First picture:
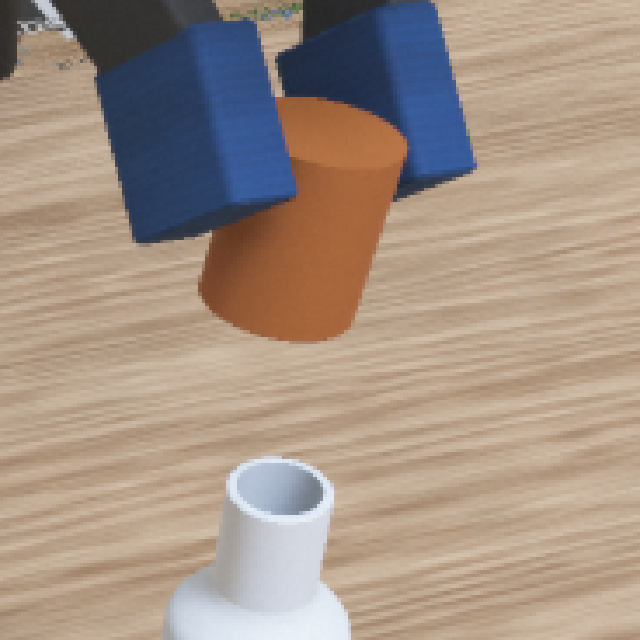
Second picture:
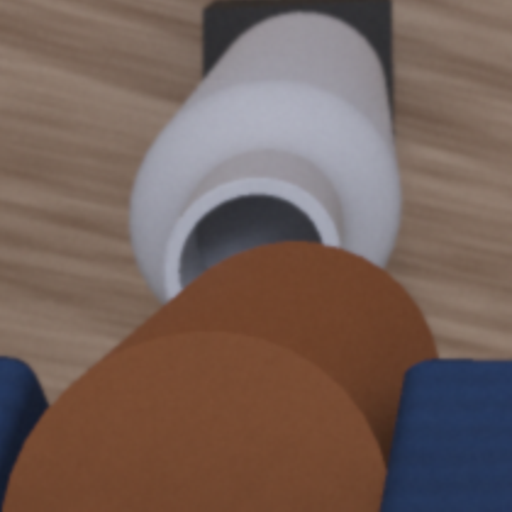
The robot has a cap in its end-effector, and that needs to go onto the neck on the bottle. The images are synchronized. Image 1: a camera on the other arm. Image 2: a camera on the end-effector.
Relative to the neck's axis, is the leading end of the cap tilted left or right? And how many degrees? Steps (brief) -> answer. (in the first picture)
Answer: Leading end at (275,303)
20 mm back along its center line: (320,151)
If it were straight, that would be at (298,156)
The difference has a component of 20.8 px right
At about 9.1 px/mm, that's 20.8 / 9.1 = 2.3 mm
Its back end leans asin(2.3 / 20) = 7° that way, so its leading end points left
Answer: left, 7 degrees
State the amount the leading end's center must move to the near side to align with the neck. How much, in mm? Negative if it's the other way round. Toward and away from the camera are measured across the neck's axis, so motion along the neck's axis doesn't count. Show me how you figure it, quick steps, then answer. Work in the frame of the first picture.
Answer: The first picture: leading end at (275,303), neck at (280,488)
The second picture: leading end at (291,392), neck at (252,264)
Let g be the gap along the axis, d the offset away from the first picture's camera, and s the offset to the right in the first picture
s ≈ -4.1 mm
In the first picture it looks 21.6 mm out along the axis: 0.8 g + 0.61 d = 21.6
In the second picture it looks 6.9 mm out along the axis: 0.21 g + 0.82 d - 0.54 s = 6.9
Solving: g = 28.1 mm, d = -1.5 mm
Answer: -1.5
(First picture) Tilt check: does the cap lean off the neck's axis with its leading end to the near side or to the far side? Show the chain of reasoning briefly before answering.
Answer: Leading end at (275,303)
20 mm back along its center line: (320,151)
If it were straight, that would be at (298,156)
The difference has a component of 9.6 px to the far side
At about 4.46 px/mm, that's 9.6 / 4.46 = 2.2 mm
Its back end leans asin(2.2 / 20) = 6° that way, so its leading end points to the near side
Answer: near side
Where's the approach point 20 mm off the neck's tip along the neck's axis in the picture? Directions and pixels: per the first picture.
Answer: (301,358)
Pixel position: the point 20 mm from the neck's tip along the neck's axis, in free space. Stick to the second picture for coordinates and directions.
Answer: (234,330)
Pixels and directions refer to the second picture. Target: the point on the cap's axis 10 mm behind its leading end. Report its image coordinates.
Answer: (255,443)
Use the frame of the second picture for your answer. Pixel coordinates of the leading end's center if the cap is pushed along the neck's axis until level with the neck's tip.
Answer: (305,286)
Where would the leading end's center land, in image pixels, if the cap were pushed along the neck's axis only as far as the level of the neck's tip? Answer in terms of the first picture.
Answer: (245,491)
